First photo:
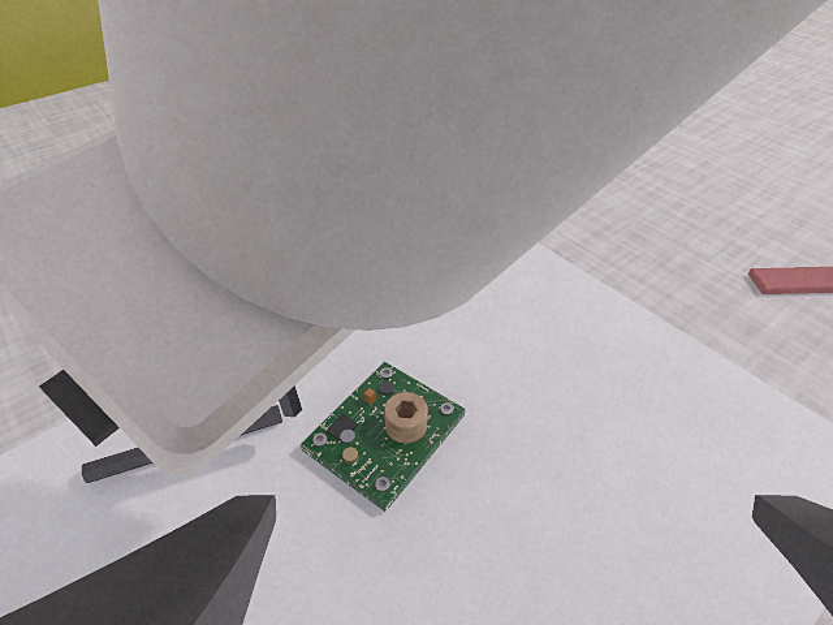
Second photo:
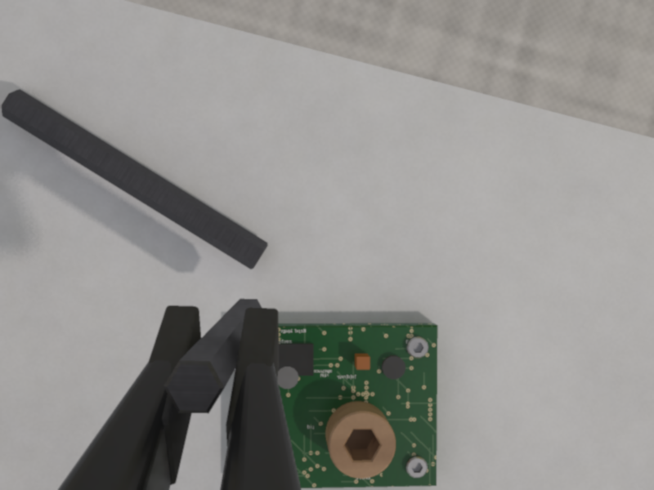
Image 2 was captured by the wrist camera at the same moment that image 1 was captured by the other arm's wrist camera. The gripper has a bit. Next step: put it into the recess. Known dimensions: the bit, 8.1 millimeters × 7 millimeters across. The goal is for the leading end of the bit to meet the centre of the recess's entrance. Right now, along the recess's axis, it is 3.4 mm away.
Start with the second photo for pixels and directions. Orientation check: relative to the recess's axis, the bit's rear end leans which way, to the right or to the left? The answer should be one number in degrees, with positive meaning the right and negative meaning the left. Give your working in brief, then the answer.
Tip at [248, 313]
50 mm back along its center line: [218, 354]
If it were straight, that would be at [236, 346]
The difference has a component of 17.9 px to the left
At about 6.1 px/mm, that's 17.9 / 6.1 = 2.9 mm
Its rear end leans asin(2.9 / 50) = 3° that way, so its tip points to the right
=> -3
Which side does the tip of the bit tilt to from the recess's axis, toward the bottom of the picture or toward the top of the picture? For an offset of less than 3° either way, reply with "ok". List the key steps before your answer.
Tip at [248, 313]
50 mm back along its center line: [218, 354]
If it were straight, that would be at [236, 346]
The difference has a component of 7.6 px toward the bottom of the picture
At about 6.04 px/mm, that's 7.6 / 6.04 = 1.3 mm
Its rear end leans asin(1.3 / 50) = 1° that way, so its tip points toward the top of the picture
=> ok
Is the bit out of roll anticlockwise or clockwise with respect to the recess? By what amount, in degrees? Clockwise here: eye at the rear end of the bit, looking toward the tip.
Clockwise, 1°
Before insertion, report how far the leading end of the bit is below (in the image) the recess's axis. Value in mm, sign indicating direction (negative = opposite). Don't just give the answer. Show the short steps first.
Tip at [248, 313], recess at [362, 445]
Gap along the axis ≈ 3.4 mm
Pushed straight in, it lands at [249, 312]
Its miss has a component of 134.8 px toward the top of the picture
Scale that way ≈ 4.15 px/mm
Offset = 134.8 / 4.15 = 32.5 mm
=> -32.5
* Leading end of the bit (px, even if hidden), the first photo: [292, 409]
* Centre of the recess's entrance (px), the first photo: [405, 408]
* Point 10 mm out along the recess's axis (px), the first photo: [405, 392]
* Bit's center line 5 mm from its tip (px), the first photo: [289, 402]
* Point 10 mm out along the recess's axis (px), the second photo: [367, 457]
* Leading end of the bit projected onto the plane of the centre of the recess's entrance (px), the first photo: [293, 414]
